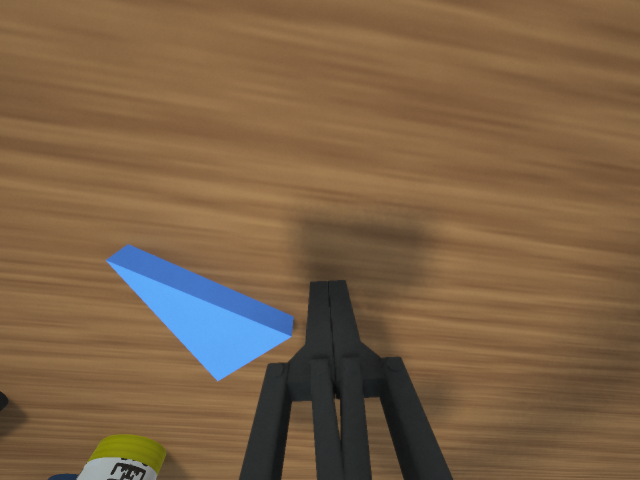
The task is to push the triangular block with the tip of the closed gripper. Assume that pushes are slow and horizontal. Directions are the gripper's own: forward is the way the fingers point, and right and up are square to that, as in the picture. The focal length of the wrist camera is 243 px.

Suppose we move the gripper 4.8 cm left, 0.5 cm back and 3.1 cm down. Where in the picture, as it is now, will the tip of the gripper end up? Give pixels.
(245, 339)

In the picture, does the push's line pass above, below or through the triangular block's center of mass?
Below it

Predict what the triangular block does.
It slides, and turns clockwise by about 35° (seen from above).

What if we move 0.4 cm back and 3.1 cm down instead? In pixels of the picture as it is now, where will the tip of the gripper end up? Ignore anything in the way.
(328, 333)

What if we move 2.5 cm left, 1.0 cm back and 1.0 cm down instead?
(280, 323)
